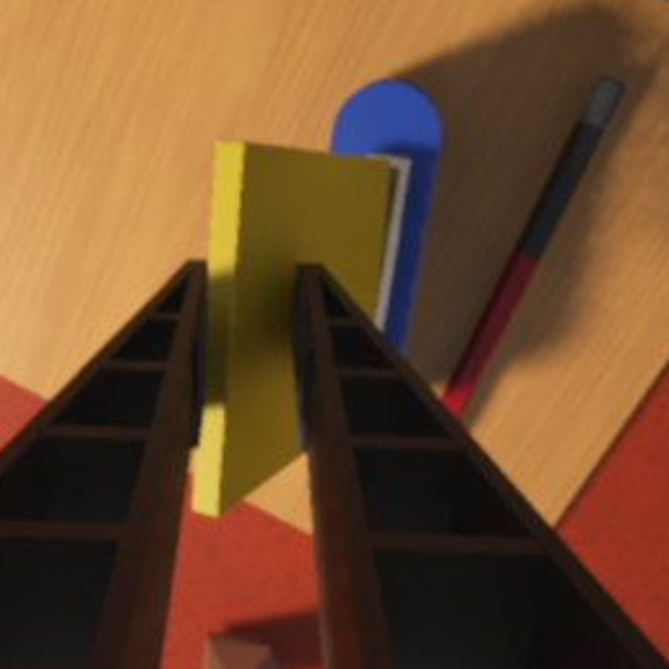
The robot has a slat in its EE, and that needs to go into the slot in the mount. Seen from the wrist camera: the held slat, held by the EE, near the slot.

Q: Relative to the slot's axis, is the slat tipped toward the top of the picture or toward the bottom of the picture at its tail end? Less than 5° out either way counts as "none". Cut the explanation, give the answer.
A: up
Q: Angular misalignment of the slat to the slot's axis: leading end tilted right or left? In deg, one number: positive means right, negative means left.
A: 14
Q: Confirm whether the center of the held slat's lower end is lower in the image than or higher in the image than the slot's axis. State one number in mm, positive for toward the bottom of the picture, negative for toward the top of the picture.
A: -2.8
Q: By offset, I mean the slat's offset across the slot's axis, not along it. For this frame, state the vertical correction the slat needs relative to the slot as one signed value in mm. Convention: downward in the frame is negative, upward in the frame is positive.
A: -2.8 mm
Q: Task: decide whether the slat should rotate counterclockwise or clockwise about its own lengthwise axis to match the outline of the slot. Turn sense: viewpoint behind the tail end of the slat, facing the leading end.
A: clockwise
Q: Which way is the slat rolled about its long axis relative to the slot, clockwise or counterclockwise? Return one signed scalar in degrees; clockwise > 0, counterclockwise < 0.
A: -4
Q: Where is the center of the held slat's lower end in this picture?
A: (368, 286)
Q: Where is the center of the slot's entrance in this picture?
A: (369, 285)
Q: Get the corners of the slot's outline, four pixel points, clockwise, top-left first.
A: (376, 164), (400, 167), (362, 397), (340, 393)
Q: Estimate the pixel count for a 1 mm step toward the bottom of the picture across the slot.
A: 4.2
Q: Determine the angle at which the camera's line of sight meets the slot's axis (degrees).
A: 14°
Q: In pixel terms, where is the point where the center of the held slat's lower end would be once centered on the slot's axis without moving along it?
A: (366, 298)
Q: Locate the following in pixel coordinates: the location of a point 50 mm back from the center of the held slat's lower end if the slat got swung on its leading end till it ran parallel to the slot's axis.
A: (352, 362)
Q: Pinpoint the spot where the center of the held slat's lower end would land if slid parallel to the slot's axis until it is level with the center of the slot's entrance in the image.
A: (371, 273)
